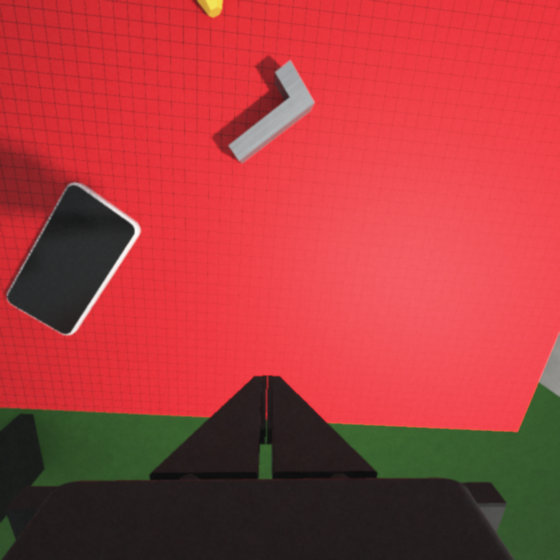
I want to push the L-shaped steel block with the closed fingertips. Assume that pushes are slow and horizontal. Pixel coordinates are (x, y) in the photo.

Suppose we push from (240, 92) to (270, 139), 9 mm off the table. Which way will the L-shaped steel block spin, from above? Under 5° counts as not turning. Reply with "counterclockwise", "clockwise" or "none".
counterclockwise
